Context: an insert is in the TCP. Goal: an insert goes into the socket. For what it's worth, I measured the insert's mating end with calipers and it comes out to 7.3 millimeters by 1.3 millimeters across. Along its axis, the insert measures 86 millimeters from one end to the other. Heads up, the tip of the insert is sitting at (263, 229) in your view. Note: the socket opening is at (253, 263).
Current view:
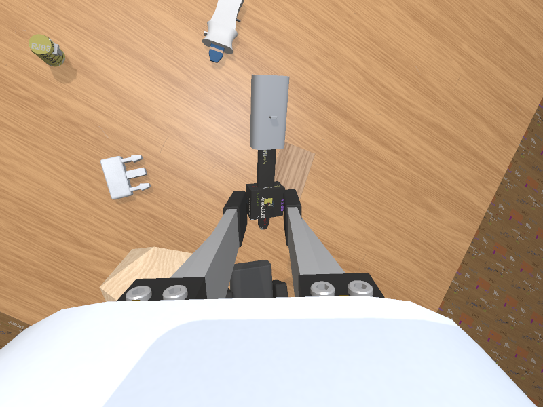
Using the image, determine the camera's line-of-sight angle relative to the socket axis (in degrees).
70°

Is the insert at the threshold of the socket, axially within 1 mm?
No

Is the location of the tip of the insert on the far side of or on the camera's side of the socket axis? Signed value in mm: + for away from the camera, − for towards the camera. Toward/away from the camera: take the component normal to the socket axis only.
-6

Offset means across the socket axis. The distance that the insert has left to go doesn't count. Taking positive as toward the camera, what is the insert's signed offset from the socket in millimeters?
+6 mm

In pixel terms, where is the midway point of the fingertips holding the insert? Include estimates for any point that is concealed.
(264, 207)

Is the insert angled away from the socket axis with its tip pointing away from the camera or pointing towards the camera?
Away

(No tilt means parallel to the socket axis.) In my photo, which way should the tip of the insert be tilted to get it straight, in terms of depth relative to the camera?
Toward the camera

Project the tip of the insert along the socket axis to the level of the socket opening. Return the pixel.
(265, 266)

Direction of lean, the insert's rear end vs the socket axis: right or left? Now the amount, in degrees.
Right, 4°

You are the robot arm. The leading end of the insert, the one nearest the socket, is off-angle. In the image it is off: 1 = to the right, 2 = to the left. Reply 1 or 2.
2

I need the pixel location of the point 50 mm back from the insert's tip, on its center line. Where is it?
(267, 149)

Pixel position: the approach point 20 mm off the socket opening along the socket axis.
(252, 233)

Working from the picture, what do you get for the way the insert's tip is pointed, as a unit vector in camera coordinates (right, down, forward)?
[-0.05, 0.90, 0.43]

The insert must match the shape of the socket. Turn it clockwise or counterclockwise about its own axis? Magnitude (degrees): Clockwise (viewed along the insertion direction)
Can't tell exactly from this view: probably between 12° clockwise and 27° counterclockwise. A closer look or another angle would help.

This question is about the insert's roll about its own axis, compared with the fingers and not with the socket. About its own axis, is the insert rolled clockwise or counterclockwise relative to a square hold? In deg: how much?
Hard to tell from this view: somewhere between 2° counterclockwise and 42° counterclockwise. I'd look again from closer, or from another side.

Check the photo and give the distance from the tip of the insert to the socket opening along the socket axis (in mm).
24 mm

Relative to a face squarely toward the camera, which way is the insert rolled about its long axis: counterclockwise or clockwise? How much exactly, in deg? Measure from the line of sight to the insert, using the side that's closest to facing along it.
Can't tell exactly from this view: somewhere between 14° clockwise and 25° counterclockwise. A closer look or another angle would help.

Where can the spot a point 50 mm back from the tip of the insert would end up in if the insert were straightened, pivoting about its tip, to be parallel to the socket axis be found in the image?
(259, 146)
